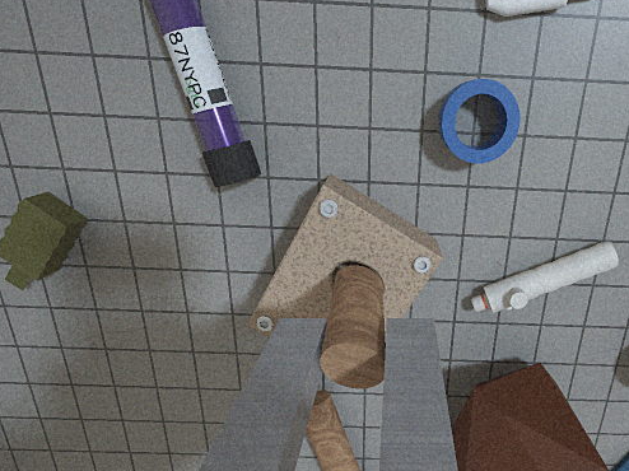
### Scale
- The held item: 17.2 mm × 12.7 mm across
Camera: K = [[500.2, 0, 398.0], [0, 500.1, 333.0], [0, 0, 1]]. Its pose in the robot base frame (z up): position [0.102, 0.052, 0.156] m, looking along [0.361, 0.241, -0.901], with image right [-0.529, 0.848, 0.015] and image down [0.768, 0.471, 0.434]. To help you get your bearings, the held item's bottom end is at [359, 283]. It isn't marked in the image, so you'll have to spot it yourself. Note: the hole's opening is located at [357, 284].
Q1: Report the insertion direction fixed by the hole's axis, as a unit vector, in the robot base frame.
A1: [0.00, 0.00, -1.00]
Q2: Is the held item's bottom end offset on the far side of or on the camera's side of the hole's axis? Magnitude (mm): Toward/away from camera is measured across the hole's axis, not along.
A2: 2.3 mm to the camera's side
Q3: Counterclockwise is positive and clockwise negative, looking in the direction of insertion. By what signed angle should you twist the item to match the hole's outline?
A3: -11°
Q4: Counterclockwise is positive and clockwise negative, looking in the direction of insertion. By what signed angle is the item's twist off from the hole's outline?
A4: +11°
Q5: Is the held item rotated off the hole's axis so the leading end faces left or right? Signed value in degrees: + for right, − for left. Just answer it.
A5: -2
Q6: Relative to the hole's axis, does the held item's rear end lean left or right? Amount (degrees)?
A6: 2 degrees right
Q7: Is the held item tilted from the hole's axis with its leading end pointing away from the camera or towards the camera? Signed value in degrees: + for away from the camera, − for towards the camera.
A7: -1
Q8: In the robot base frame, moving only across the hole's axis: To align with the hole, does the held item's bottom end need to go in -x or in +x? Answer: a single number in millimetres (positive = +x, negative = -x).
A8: 2.4
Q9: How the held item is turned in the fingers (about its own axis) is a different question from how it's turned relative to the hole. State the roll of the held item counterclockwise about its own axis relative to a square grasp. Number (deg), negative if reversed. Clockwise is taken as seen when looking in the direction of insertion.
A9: -21
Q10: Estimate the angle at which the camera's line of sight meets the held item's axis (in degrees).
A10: 21
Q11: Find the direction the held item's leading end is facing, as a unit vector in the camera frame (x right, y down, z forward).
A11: [-0.05, -0.45, 0.89]
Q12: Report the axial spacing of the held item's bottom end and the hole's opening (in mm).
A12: 4.7
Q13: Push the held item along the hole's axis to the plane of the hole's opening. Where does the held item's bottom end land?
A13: [359, 278]
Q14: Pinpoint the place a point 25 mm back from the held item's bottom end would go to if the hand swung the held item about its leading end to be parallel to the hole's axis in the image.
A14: [354, 310]
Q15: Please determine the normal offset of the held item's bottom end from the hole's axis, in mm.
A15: 2.4
